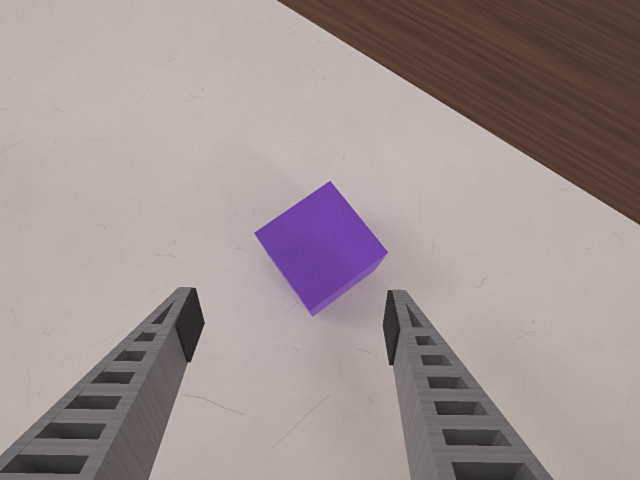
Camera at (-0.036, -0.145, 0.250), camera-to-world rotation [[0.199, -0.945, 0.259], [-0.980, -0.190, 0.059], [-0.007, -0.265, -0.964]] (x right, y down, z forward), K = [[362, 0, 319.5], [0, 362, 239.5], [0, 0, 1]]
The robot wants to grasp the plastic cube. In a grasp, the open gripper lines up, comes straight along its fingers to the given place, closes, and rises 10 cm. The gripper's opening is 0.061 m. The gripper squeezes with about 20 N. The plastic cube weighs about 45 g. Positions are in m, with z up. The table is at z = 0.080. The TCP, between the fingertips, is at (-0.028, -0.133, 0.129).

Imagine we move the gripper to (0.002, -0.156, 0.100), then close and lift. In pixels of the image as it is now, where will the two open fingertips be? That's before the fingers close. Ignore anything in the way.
(295, 254) and (439, 255)

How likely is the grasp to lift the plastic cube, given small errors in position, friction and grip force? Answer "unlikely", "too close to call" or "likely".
unlikely
